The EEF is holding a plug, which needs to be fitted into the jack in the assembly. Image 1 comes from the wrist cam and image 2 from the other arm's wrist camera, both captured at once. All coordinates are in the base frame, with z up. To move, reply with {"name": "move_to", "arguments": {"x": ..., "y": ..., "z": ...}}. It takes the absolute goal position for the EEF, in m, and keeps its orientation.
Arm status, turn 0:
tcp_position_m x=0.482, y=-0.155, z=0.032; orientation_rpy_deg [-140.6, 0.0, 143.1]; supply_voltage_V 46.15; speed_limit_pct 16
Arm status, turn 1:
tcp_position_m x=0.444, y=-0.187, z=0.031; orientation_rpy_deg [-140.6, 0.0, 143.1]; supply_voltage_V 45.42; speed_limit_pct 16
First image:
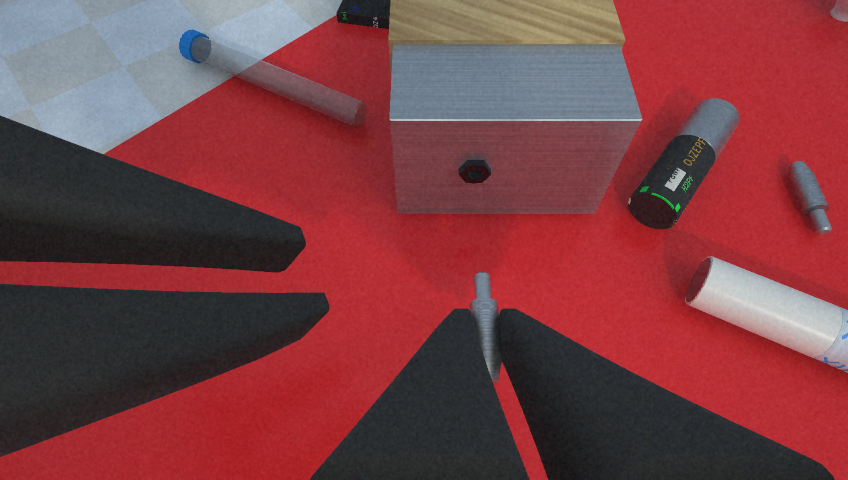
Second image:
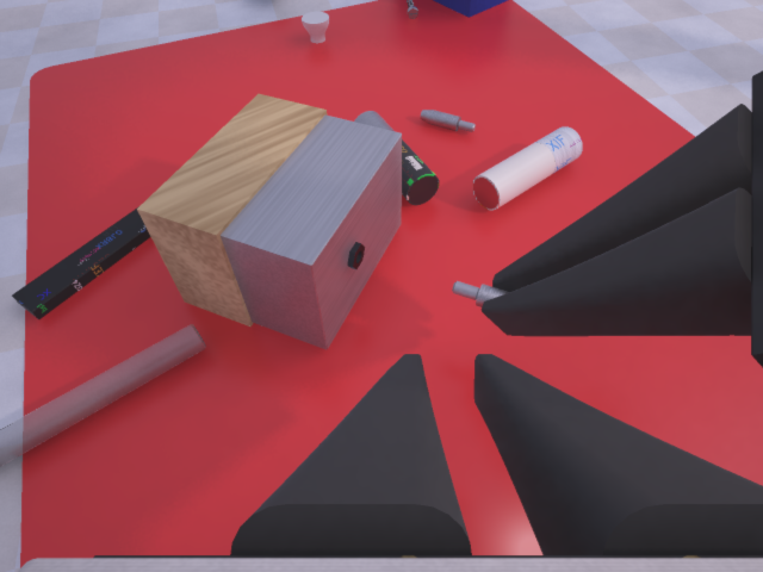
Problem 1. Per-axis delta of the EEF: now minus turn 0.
x=-0.038, y=-0.032, z=-0.001
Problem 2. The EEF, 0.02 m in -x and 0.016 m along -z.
{"name": "move_to", "arguments": {"x": 0.424, "y": -0.187, "z": 0.015}}
